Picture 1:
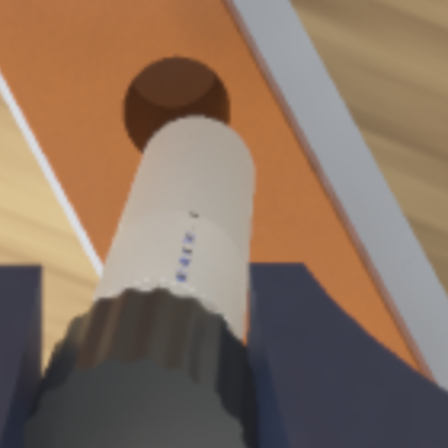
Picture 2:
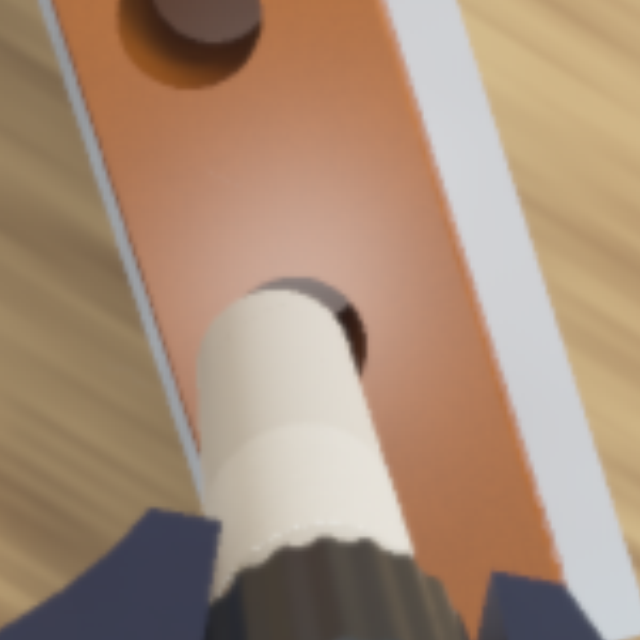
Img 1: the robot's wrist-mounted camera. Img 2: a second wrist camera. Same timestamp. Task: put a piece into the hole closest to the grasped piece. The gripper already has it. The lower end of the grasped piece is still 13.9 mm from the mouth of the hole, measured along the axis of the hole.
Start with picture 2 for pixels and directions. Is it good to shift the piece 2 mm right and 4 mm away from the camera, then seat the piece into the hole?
Not yet. Tilt the piece's tail end 7 degrees left, pivoting on its leading end. Then make that move, and push it straight in.
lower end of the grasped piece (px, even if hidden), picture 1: [197, 171]
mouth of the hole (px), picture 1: [176, 111]
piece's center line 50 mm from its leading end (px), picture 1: [153, 385]
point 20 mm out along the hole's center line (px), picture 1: [180, 159]
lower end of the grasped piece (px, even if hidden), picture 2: [272, 361]
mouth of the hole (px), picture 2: [295, 347]
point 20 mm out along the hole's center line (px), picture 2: [287, 428]
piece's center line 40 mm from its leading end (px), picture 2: [311, 580]
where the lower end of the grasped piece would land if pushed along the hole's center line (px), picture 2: [279, 310]
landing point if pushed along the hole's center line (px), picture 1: [193, 136]
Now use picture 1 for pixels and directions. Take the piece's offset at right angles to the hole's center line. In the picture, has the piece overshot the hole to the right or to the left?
It has overshot to the right.
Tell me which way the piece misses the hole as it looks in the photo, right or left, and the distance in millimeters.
Right, 2 millimeters
